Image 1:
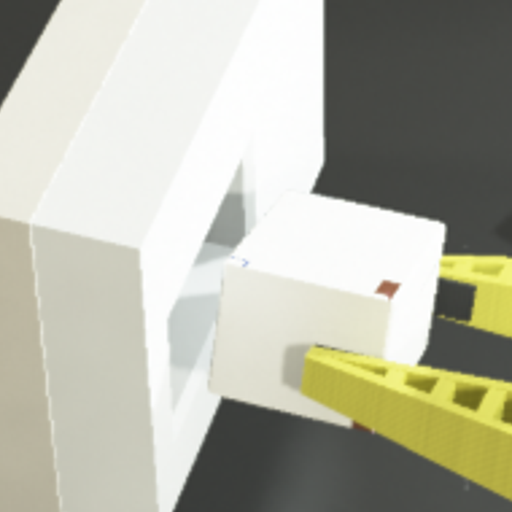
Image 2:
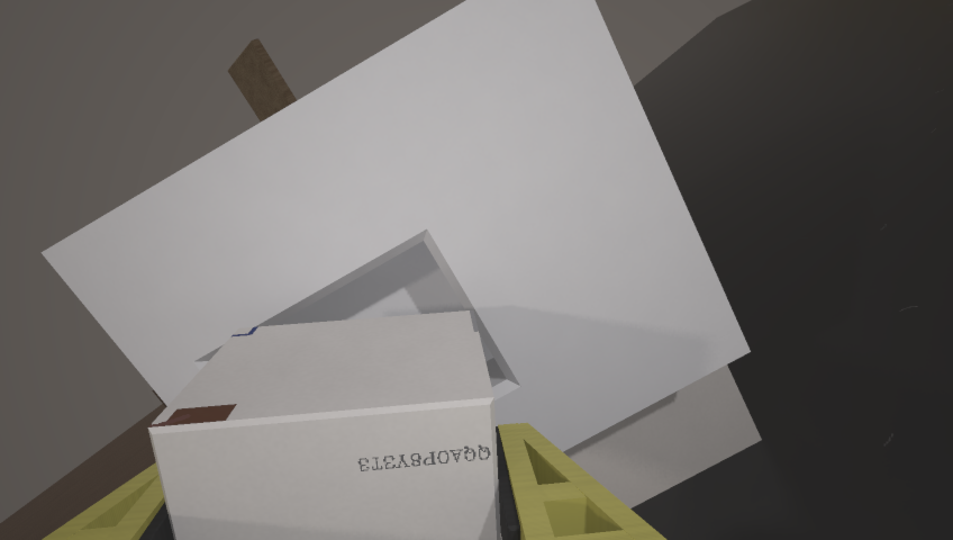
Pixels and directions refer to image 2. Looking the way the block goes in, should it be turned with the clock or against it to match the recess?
Against it

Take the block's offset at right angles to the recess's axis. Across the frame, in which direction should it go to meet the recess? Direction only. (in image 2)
left

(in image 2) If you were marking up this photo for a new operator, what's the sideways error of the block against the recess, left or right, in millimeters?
Right, 1.4 mm

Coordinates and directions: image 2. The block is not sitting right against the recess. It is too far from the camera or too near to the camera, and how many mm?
Too near to the camera, by 0.7 mm.

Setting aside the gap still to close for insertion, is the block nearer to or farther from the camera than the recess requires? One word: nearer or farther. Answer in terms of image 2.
nearer
